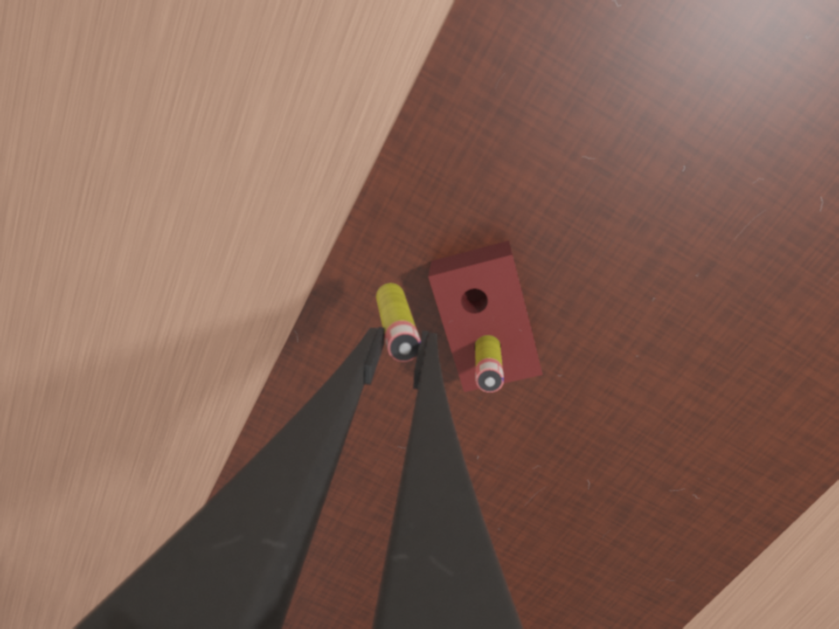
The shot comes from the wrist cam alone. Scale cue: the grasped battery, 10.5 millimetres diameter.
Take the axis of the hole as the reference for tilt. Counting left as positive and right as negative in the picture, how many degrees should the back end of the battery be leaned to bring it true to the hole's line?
13°
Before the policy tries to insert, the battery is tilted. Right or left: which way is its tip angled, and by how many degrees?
Left, 13 degrees
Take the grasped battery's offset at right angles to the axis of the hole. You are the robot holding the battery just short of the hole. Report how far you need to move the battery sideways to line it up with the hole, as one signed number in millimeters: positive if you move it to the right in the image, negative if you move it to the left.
+33 mm
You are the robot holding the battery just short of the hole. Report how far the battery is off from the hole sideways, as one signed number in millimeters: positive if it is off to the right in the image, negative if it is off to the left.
-33 mm
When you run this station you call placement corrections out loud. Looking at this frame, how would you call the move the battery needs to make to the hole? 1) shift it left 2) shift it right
2
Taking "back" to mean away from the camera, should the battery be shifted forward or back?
back
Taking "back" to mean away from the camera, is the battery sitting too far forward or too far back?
too far forward
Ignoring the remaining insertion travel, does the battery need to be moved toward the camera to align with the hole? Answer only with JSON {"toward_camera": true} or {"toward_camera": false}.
{"toward_camera": false}
